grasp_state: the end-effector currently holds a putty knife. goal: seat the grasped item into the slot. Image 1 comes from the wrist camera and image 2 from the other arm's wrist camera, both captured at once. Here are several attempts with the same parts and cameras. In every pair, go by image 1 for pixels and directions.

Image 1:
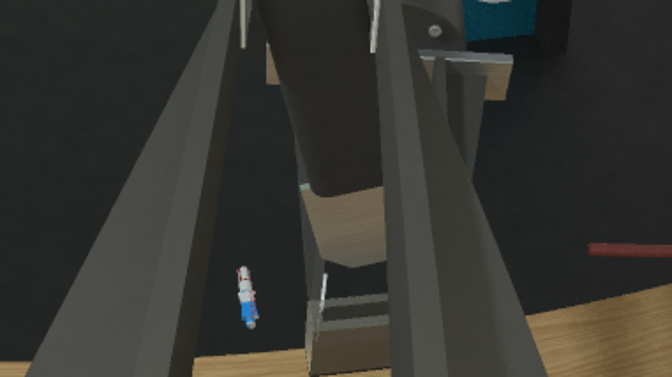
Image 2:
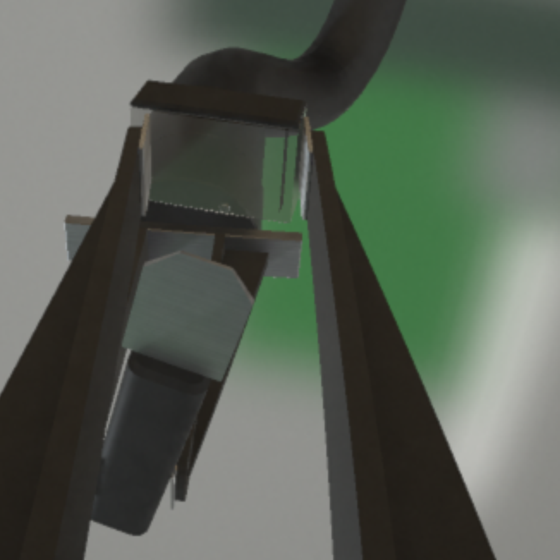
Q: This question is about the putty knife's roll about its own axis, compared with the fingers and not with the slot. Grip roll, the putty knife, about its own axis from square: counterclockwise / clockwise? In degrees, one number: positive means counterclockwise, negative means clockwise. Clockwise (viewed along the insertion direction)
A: 8
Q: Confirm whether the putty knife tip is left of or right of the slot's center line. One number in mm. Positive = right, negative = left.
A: -2.3
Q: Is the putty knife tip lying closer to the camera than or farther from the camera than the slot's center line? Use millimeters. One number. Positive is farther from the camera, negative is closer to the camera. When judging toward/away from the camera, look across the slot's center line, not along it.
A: 7.5
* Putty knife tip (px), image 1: (374, 261)

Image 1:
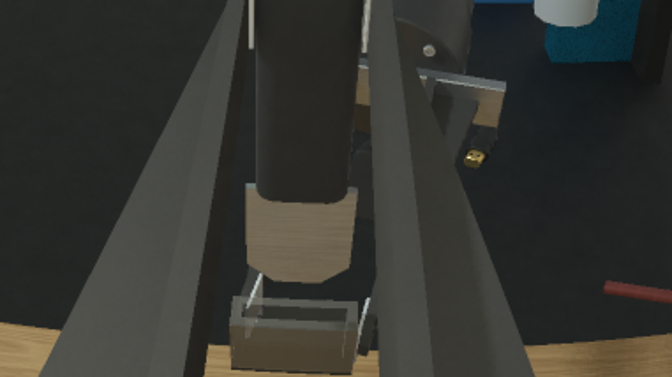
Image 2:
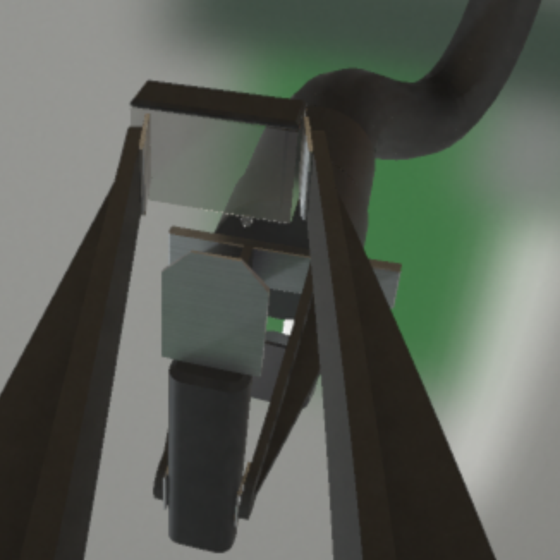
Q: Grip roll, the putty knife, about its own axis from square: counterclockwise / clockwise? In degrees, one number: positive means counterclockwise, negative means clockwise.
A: 0
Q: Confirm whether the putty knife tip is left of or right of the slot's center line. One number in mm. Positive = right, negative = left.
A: 0.1
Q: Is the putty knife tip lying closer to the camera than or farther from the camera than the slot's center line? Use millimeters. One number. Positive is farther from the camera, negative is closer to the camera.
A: -1.4
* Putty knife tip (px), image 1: (297, 280)

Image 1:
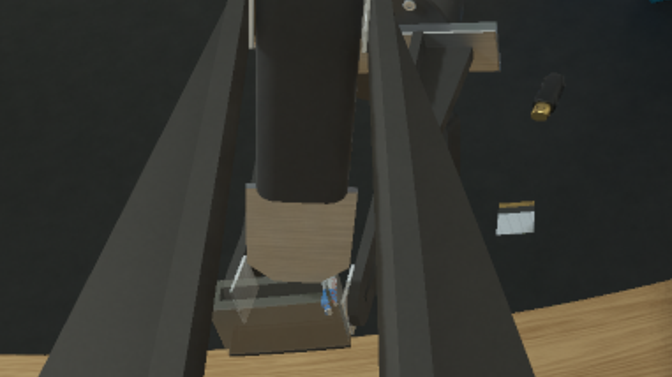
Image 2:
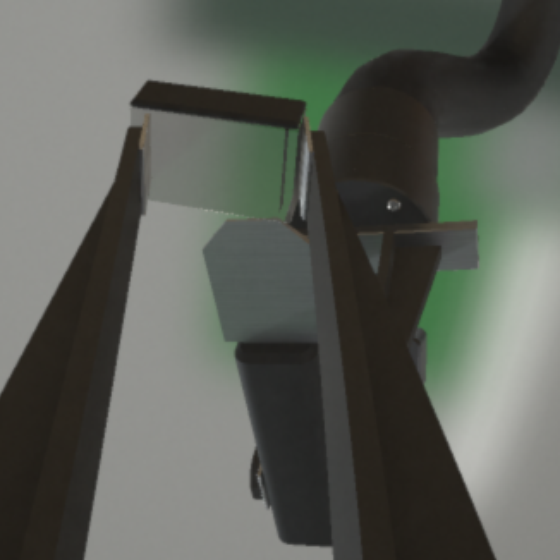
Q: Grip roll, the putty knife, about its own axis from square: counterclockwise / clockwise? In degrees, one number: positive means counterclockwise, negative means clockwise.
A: 0
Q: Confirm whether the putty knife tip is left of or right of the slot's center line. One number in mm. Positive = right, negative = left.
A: 7.5
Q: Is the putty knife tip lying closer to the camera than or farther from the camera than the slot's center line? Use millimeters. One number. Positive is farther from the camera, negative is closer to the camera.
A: -4.2
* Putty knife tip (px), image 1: (297, 280)
